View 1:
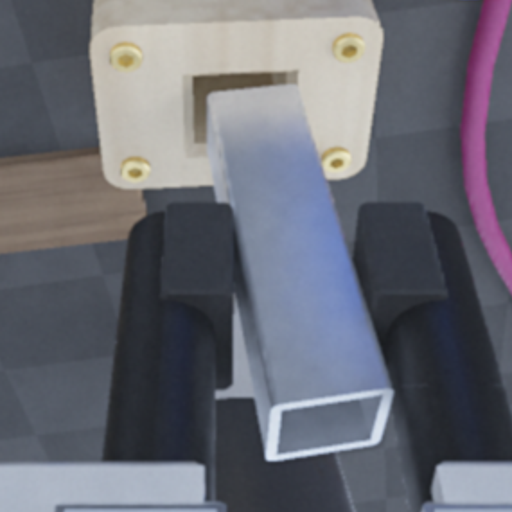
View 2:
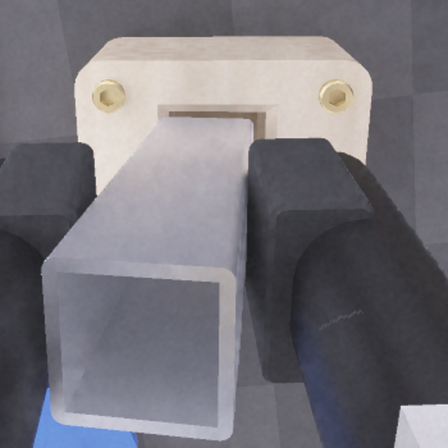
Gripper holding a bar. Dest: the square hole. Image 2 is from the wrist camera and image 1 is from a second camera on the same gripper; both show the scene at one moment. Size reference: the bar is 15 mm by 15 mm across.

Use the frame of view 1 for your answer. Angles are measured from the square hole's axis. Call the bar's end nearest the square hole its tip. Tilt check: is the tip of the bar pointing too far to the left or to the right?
left

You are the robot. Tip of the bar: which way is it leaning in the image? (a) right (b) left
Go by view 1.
b

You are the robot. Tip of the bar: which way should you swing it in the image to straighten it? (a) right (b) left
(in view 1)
a

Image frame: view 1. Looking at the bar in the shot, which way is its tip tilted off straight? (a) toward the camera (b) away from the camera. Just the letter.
a

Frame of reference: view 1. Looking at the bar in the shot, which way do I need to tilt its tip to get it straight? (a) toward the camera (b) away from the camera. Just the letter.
b

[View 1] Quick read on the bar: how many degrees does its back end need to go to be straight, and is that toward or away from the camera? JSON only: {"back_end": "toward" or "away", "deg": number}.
{"back_end": "toward", "deg": 5.0}

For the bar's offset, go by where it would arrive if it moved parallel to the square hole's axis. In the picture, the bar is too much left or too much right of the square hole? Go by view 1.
Too much right

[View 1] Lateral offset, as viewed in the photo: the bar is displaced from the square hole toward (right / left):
Right

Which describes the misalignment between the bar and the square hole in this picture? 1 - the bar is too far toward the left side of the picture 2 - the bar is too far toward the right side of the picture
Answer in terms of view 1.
2
